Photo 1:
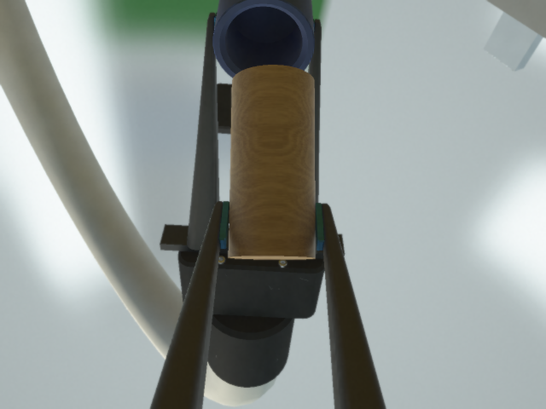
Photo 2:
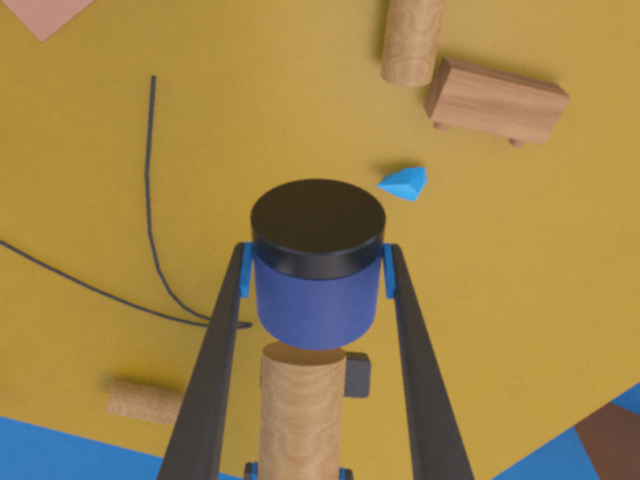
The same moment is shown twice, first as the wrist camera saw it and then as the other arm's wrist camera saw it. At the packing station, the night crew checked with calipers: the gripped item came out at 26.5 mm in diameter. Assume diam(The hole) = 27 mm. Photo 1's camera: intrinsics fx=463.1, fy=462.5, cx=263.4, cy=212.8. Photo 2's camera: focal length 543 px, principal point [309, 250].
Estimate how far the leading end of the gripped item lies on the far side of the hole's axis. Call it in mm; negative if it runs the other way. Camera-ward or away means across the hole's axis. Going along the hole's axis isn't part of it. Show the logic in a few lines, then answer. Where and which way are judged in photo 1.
Tip at [273, 83], hole at [263, 46]
Gap along the axis ≈ 19.2 mm
Pushed straight in, it lands at [273, 49]
Its miss has a component of 2.6 px away from the camera
Scale that way ≈ 2.59 px/mm
Offset = 2.6 / 2.59 = 1.0 mm
=> 1.0
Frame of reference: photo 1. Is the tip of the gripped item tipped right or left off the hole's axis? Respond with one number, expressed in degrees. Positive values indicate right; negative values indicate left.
-1
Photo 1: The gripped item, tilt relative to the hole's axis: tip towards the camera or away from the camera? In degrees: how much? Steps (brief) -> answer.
If it were straight, the gripped item would be seen about 36° from end-on
It's seen about 67° from end-on
Its tail end leans 67 - 36 = 31° away from the camera, so its tip points towards the camera
=> 31 deg towards
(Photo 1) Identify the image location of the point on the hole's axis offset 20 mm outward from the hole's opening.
[261, 82]
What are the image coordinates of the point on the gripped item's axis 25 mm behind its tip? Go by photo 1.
[272, 159]
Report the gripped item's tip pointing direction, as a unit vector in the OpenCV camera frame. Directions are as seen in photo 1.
[0.01, -0.99, 0.14]
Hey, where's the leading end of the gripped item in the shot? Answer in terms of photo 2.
[304, 351]
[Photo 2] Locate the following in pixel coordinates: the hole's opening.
[316, 306]
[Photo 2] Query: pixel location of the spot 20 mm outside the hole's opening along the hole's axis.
[315, 351]
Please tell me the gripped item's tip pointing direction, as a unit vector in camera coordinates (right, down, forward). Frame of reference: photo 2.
[0.05, -0.99, -0.13]
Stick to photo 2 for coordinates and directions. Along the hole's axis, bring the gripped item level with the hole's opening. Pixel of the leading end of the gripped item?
[304, 307]
